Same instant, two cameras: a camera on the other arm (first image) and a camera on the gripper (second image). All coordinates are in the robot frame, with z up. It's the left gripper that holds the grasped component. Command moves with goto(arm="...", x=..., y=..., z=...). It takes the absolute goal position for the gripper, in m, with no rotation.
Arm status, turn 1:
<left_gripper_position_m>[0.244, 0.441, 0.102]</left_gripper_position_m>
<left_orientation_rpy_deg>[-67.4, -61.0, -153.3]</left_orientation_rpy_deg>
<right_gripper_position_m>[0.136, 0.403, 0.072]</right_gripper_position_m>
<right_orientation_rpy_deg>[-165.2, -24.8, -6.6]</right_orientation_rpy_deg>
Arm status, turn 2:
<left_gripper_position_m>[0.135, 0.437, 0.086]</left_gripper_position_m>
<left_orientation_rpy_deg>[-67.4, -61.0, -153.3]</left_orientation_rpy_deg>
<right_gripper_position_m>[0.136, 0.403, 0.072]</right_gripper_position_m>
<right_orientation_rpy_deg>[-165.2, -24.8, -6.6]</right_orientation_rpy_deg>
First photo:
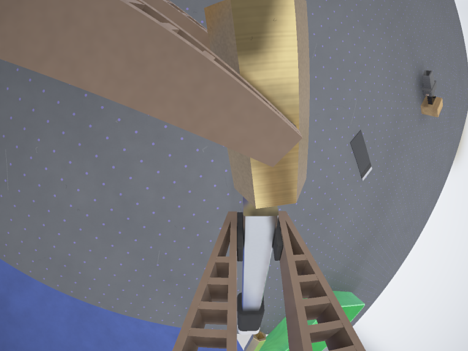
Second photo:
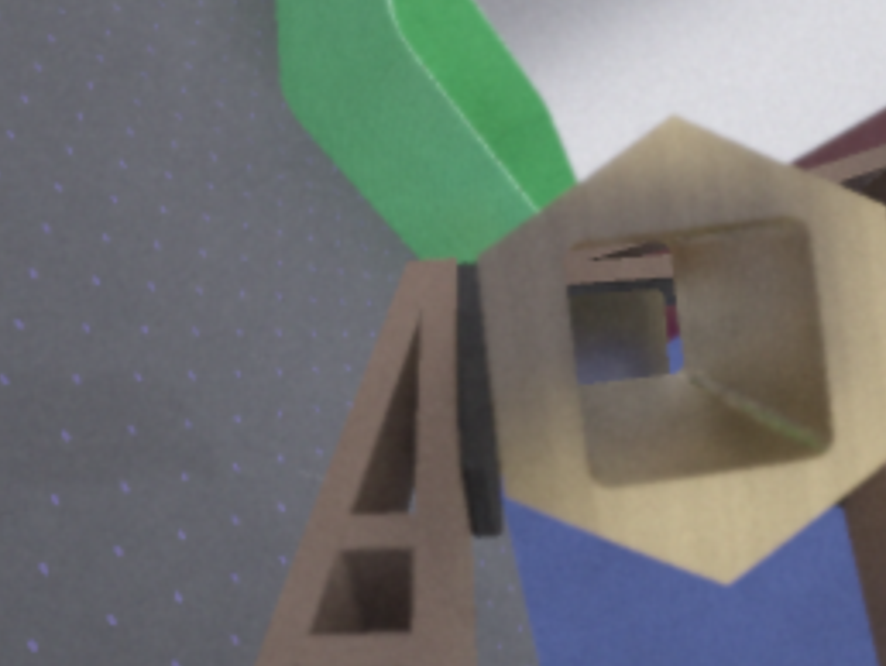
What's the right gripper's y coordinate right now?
0.403 m
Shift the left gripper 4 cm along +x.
goto(arm="left", x=0.175, y=0.437, z=0.086)
